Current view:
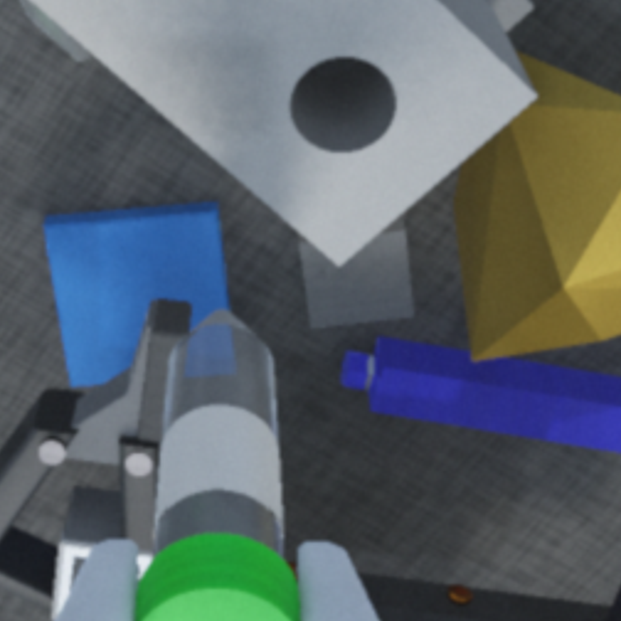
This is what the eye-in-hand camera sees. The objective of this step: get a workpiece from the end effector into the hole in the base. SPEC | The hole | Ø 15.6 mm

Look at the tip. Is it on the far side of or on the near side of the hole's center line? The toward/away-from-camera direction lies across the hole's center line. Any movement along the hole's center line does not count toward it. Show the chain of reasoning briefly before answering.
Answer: Tip at (221, 320), hole at (343, 105)
Gap along the axis ≈ 10.6 mm
Pushed straight in, it lands at (221, 280)
Its miss has a component of 166.0 px to the far side
Scale that way ≈ 5.86 px/mm
Offset = 166.0 / 5.86 = 28.3 mm
Final answer: Far side
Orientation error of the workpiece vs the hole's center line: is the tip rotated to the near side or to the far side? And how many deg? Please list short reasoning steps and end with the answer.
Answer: If it were straight, the workpiece would be seen about 34° from end-on
It's seen about 31° from end-on
Its tail end leans 34 - 31 = 3° to the near side, so its tip points to the far side
Final answer: 3° to the far side
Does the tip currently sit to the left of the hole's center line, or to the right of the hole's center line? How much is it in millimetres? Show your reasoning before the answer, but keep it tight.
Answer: Tip at (221, 320), hole at (343, 105)
Gap along the axis ≈ 10.6 mm
Pushed straight in, it lands at (221, 280)
Its miss has a component of 134.0 px left
Scale that way ≈ 6.66 px/mm
Offset = 134.0 / 6.66 = 20.1 mm
Final answer: 20.1 mm left
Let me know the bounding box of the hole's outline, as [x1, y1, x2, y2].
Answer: [290, 56, 396, 152]
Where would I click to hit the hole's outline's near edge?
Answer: (340, 56)
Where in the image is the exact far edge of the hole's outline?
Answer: (345, 153)
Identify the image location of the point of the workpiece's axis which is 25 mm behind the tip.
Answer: (220, 421)
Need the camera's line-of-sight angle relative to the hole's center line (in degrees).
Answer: 26
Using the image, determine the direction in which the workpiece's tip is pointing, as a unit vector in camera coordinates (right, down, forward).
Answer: [0.01, -0.32, 0.95]
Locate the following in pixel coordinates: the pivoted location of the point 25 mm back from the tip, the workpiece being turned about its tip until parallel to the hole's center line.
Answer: (220, 431)
